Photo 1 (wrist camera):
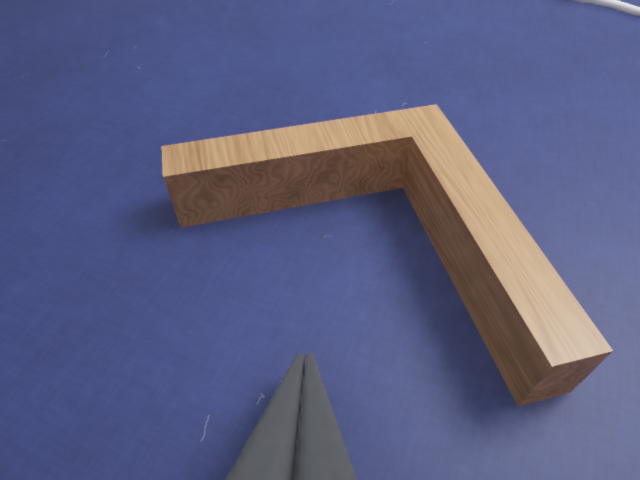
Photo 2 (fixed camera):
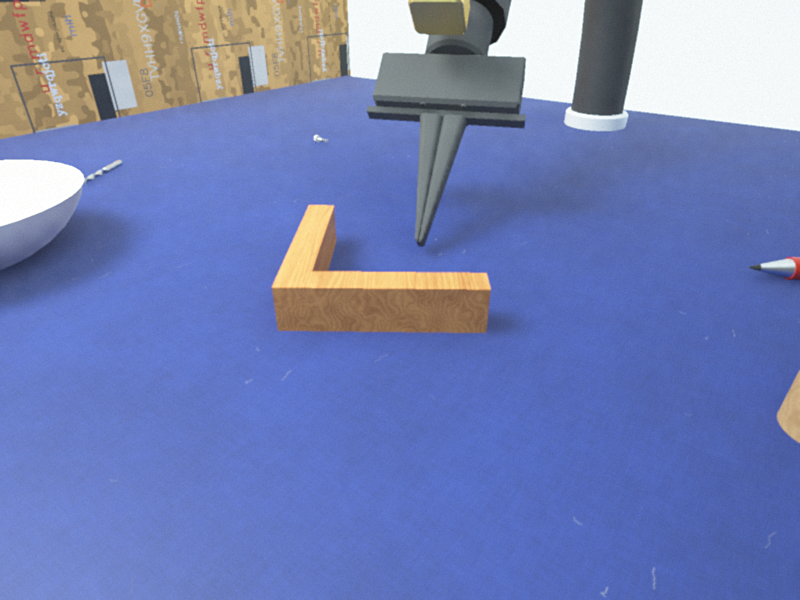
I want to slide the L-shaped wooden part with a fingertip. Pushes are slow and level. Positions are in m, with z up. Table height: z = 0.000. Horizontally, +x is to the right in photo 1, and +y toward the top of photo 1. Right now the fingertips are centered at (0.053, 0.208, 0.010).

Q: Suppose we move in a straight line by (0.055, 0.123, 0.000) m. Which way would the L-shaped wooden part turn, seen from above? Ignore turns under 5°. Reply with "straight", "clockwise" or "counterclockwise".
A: straight

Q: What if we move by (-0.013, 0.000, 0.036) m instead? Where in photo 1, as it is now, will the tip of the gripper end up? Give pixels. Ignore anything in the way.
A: (254, 316)

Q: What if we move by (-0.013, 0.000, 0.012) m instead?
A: (264, 354)
